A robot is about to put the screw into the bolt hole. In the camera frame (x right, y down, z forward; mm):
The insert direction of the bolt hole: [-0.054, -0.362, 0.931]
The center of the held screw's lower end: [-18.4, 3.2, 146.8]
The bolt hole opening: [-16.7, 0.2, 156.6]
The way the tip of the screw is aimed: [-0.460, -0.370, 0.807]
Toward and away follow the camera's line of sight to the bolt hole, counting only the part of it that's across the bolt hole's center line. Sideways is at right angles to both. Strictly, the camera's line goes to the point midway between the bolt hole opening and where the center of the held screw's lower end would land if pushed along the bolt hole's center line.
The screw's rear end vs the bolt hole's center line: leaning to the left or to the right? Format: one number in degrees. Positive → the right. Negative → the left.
24
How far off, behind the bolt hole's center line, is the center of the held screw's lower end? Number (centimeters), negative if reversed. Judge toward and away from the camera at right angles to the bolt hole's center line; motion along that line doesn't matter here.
-0.04
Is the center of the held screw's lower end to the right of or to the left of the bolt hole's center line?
left
